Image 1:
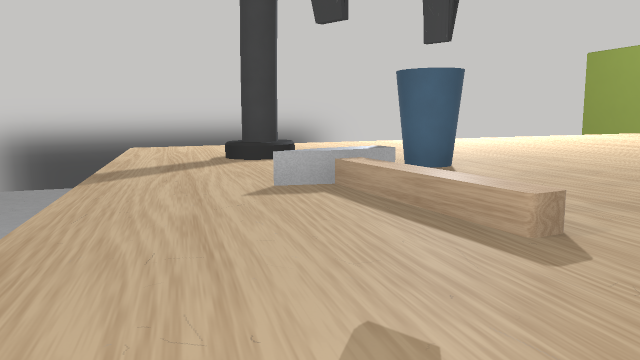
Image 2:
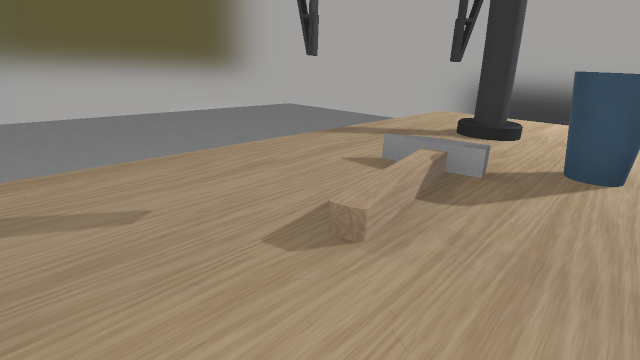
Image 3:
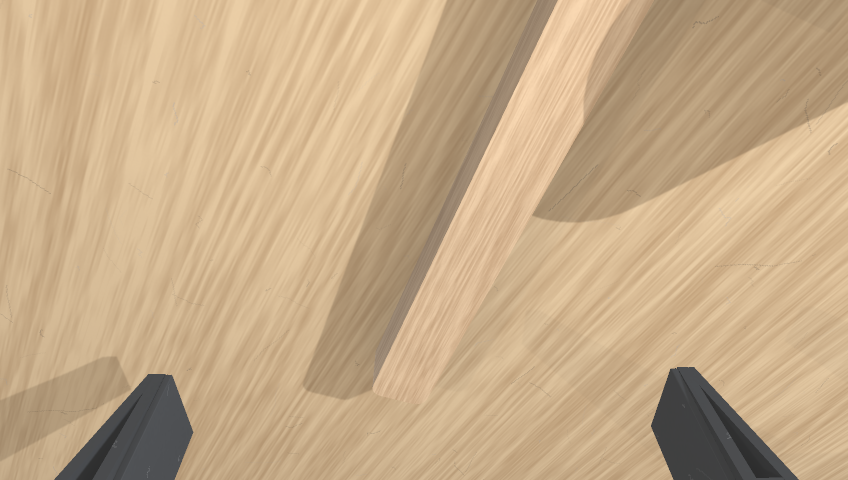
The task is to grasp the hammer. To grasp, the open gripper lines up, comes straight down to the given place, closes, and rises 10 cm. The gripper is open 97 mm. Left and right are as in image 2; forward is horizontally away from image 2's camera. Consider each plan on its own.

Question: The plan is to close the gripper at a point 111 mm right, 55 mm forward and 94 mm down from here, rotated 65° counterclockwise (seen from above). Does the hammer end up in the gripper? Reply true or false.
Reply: true

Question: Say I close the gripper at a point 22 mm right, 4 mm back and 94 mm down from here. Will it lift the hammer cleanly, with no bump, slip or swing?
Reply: No.

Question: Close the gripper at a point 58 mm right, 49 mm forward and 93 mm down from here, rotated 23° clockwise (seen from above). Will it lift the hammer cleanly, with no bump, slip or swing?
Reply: Yes
